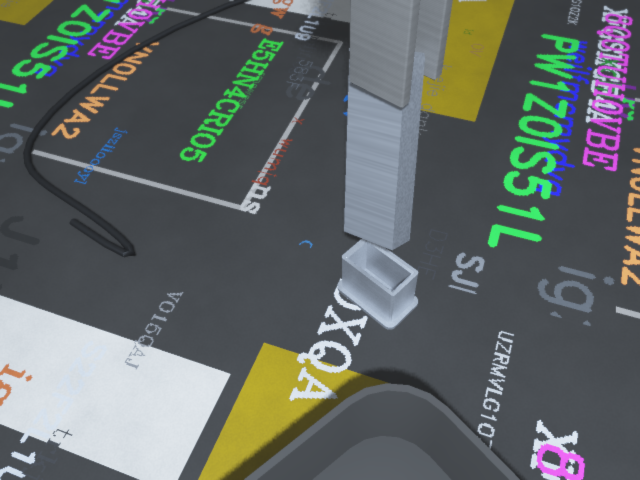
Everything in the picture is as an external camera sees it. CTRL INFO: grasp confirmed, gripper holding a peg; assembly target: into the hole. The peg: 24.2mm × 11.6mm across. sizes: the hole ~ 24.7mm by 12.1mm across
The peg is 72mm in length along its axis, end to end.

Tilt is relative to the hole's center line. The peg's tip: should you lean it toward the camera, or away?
away
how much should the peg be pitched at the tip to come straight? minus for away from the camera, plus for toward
-25°
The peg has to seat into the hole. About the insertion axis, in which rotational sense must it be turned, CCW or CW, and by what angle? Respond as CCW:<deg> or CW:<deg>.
CW:3
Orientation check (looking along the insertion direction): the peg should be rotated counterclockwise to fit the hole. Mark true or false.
False
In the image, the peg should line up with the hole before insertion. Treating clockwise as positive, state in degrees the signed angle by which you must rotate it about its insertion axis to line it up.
+3°
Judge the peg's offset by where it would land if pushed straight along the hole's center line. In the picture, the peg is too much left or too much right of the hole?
Too much left
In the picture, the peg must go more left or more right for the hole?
More right
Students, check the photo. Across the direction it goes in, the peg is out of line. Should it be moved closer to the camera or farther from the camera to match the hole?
Closer
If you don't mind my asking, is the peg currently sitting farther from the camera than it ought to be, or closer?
farther
